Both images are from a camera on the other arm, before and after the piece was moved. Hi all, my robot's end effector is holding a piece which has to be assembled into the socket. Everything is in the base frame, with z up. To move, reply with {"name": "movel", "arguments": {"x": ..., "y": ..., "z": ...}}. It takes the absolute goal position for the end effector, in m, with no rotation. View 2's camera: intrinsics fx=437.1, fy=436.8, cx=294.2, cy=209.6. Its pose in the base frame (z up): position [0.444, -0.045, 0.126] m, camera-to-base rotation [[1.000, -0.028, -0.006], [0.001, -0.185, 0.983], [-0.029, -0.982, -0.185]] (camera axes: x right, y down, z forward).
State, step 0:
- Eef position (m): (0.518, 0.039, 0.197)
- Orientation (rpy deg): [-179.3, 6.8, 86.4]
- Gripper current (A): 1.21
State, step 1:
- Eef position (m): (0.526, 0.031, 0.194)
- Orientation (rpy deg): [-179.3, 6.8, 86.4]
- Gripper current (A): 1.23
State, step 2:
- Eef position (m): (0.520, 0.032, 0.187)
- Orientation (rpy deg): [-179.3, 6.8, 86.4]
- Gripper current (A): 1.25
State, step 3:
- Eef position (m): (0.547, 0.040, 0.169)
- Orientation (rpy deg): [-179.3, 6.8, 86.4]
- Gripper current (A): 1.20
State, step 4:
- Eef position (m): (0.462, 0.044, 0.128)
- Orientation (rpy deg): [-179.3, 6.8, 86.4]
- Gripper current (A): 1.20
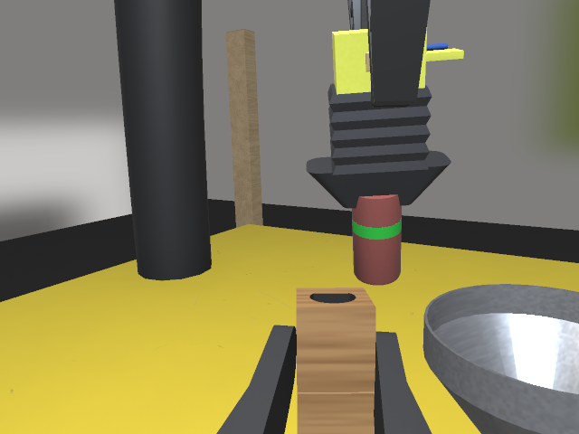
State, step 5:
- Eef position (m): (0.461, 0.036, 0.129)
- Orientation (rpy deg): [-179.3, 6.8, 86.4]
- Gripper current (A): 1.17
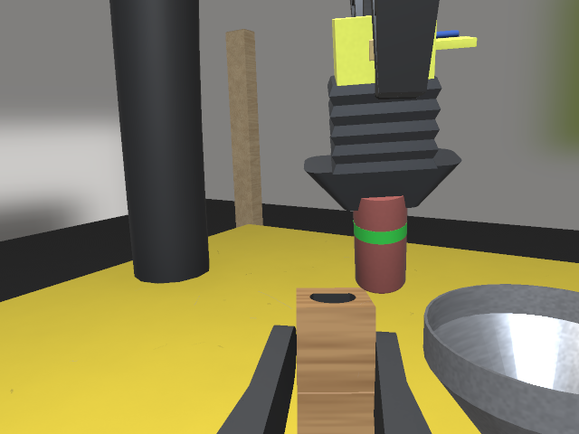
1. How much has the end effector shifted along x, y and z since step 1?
(-0.065, 0.005, -0.065)
